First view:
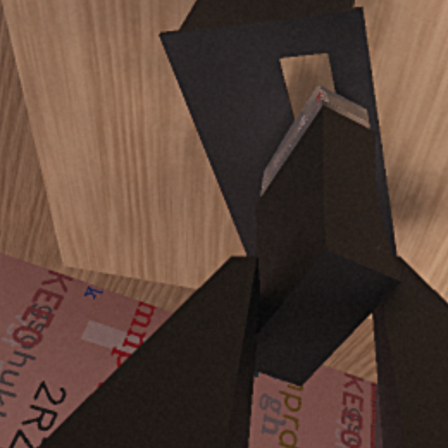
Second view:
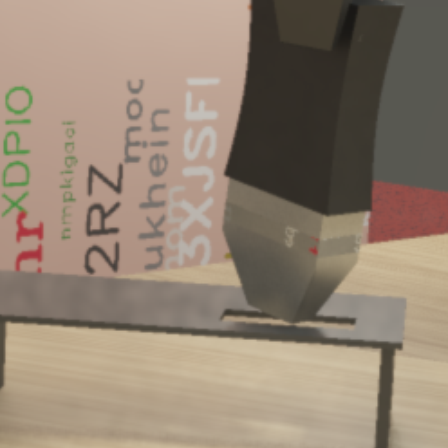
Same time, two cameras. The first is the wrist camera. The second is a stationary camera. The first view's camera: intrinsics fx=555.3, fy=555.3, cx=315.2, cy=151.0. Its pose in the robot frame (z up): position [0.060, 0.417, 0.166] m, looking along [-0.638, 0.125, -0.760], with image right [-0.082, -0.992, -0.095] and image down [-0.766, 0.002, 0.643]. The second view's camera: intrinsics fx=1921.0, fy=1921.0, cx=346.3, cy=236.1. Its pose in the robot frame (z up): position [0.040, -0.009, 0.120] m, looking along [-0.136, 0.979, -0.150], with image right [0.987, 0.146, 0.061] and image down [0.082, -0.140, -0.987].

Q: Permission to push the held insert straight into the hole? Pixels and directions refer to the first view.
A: Not yet. Swing the held insert's rear end 4 degrees to the left and 7 degrees further from the camera, pivoting on its tip. Turn it 40 degrees anticlockwise, as seen from its rear end. Move the held insert 0.7 mm to the left and 2.3 mm nearer to the camera. Then slide it straight in.

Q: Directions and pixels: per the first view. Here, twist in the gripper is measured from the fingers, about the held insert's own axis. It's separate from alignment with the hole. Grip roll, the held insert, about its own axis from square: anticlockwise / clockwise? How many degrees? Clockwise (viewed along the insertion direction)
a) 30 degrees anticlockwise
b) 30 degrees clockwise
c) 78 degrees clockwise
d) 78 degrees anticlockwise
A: b

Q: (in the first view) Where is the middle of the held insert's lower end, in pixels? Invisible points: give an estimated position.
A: (313, 111)

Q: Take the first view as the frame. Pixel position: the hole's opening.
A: (313, 102)

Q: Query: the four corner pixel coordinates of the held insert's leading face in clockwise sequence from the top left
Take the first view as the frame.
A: (316, 87), (336, 97), (310, 134), (291, 125)

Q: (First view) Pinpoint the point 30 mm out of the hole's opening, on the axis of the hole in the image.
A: (301, 169)

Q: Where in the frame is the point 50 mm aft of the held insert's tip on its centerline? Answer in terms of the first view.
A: (313, 221)

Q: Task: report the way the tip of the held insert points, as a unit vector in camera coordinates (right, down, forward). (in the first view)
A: [0.00, -0.56, 0.83]

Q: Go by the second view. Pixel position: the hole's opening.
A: (288, 319)

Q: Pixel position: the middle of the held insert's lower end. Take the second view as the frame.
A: (279, 312)

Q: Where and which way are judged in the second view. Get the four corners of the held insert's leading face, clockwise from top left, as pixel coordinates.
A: (247, 304), (267, 301), (310, 320), (291, 324)

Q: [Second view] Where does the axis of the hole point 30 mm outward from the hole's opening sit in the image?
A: (295, 195)

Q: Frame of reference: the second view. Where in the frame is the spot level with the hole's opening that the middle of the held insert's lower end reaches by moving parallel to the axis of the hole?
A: (278, 318)

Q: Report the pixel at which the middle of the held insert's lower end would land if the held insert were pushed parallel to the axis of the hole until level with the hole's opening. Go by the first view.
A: (314, 108)

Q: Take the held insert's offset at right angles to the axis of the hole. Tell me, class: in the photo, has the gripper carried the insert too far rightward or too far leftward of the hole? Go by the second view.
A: It has carried it too far leftward.

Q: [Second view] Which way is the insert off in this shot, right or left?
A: It's off to the left.
